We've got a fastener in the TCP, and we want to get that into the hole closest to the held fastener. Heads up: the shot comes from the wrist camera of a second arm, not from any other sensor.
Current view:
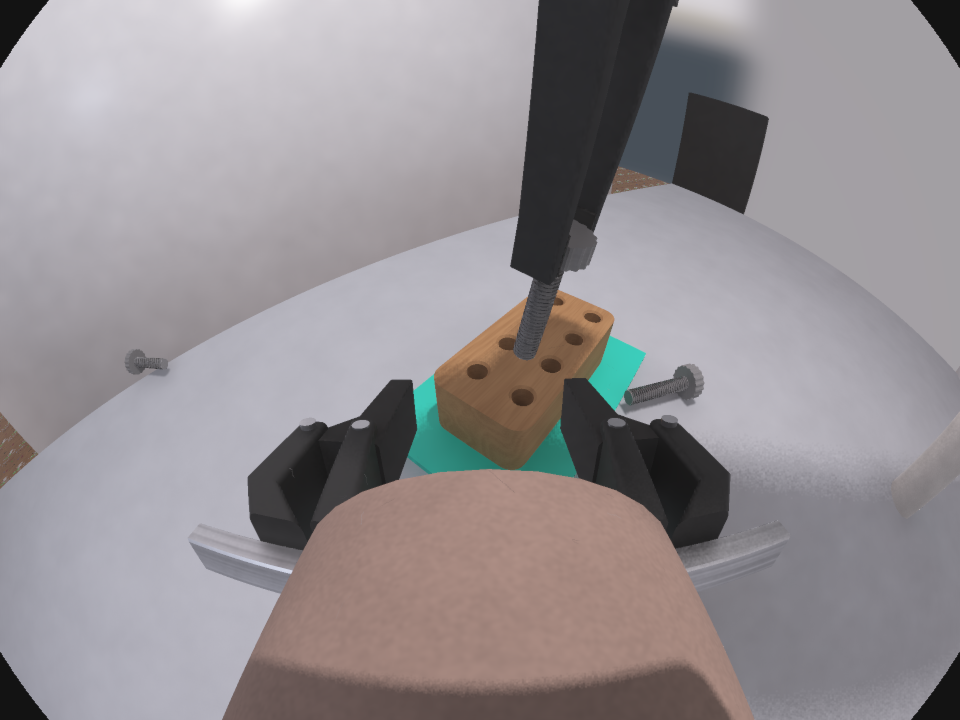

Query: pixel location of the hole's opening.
[522, 395]
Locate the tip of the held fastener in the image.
[524, 352]
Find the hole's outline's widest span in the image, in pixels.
23
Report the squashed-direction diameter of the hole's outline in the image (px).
17
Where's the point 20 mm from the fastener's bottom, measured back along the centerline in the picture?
[533, 322]
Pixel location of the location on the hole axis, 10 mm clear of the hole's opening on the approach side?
[524, 383]
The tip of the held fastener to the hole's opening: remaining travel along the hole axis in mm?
31.7 mm
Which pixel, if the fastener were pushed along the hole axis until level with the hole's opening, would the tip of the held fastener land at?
[518, 393]
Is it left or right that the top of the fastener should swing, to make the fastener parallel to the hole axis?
left
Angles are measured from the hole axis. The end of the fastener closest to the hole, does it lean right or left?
It leans left.
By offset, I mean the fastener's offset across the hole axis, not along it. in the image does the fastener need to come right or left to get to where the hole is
right
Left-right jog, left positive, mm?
-2.5 mm
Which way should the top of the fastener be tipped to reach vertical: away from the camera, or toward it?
away
